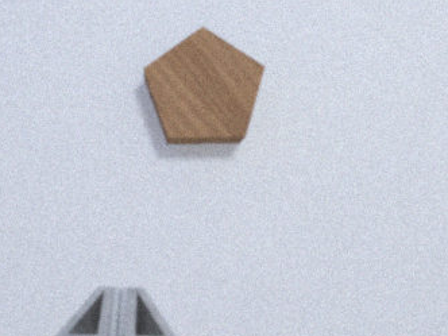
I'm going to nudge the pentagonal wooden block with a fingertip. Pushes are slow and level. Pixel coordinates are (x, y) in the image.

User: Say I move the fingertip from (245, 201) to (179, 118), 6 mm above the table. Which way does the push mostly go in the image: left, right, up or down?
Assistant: up

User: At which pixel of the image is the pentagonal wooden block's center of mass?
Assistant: (203, 91)

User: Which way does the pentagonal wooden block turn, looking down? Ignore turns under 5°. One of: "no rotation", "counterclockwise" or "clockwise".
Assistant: clockwise
